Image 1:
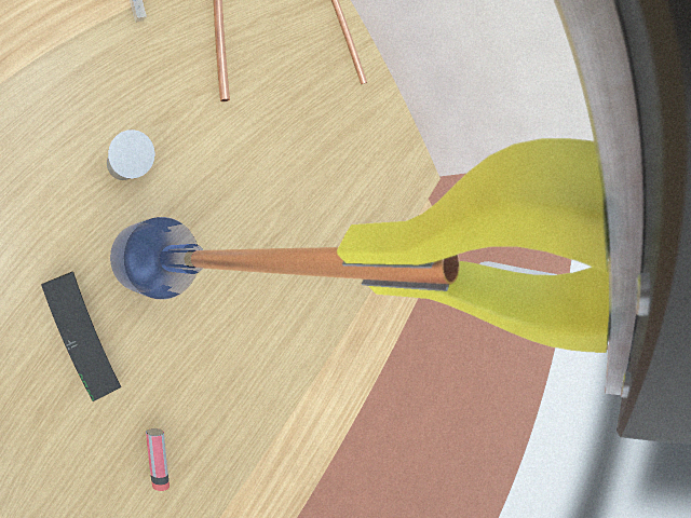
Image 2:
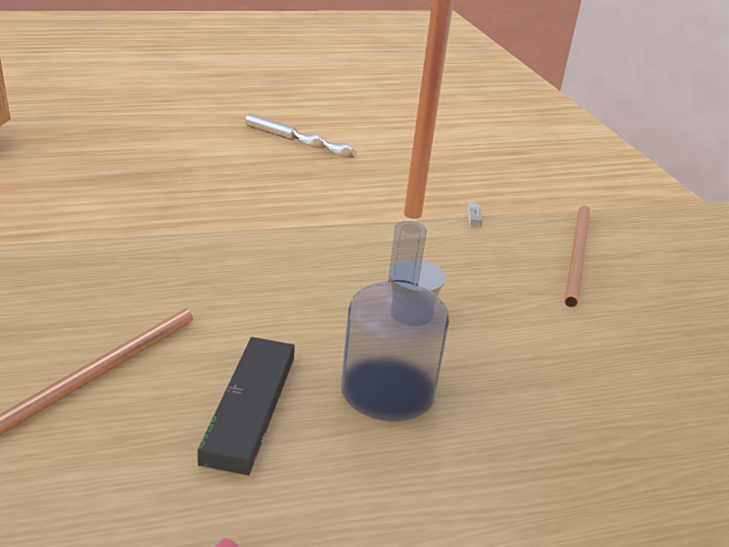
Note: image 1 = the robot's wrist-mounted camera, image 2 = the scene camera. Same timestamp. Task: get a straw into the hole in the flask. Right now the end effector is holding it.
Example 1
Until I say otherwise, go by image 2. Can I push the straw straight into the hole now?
Yes. It's lined up and straight, so slide it straight in.
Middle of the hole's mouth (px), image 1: (192, 258)
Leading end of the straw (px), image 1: (198, 259)
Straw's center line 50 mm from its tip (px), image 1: (255, 260)
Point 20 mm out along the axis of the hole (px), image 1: (209, 259)
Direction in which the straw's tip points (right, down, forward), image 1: [-0.72, -0.01, 0.69]
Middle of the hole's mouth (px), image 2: (410, 229)
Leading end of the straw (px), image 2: (412, 214)
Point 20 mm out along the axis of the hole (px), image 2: (416, 189)
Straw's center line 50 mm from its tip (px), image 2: (427, 109)
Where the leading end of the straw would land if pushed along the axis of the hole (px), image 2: (410, 229)
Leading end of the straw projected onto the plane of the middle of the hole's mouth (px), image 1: (192, 258)
